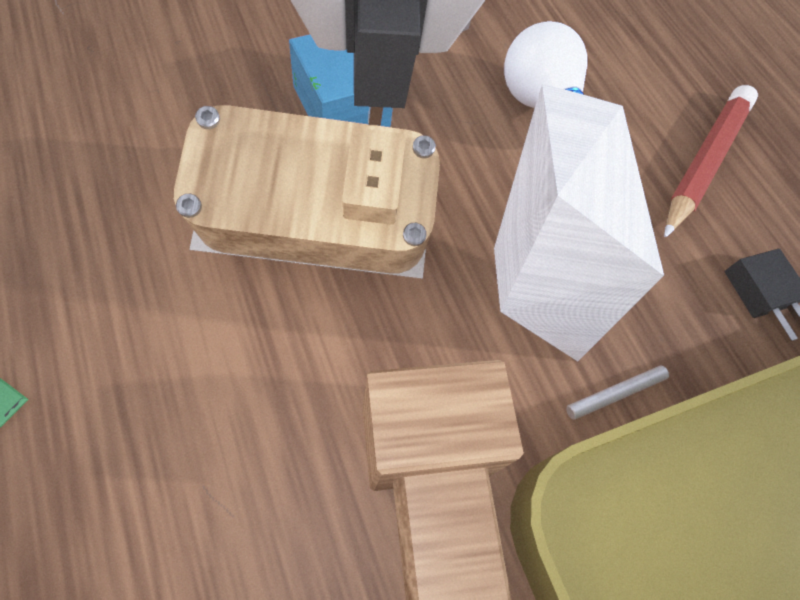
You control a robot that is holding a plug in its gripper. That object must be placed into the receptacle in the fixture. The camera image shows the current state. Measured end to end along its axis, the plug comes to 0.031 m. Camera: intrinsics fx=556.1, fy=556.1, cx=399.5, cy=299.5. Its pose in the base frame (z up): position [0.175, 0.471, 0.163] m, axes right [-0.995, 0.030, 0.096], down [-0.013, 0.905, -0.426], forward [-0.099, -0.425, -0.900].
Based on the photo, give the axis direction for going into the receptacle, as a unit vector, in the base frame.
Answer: [-0.02, -0.20, -0.98]
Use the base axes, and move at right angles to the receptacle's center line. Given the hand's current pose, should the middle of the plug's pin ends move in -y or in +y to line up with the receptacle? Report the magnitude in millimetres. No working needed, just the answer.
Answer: 8 mm -y
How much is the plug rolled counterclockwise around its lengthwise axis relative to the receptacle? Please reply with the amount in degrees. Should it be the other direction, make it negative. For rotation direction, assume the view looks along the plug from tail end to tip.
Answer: 7
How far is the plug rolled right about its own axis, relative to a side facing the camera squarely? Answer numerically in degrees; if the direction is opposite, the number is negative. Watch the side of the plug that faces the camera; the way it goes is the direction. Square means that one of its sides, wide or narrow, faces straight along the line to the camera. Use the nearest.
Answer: 7
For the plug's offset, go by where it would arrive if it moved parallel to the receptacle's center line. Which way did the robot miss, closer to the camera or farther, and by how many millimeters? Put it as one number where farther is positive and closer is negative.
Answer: -8 mm
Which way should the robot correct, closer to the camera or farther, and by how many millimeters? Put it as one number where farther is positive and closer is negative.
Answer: +8 mm
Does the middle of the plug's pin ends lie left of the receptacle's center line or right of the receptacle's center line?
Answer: left
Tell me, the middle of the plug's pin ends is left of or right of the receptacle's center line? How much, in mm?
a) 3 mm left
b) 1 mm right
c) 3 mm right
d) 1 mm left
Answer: d
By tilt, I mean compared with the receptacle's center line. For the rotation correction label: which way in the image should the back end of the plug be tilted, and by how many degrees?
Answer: Left, 2°
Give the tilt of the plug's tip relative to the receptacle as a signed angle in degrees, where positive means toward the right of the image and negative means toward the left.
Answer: -2°
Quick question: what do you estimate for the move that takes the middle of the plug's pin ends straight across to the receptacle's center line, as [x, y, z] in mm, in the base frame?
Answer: [-1.4, -7.7, 1.6]
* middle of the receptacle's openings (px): (374, 167)
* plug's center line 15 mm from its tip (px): (380, 52)
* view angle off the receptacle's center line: 27°
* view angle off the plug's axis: 33°
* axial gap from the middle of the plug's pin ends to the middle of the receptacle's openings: 44 mm
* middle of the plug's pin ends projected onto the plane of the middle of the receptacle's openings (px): (369, 193)
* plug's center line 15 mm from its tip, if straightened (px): (376, 52)
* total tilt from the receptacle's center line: 2°
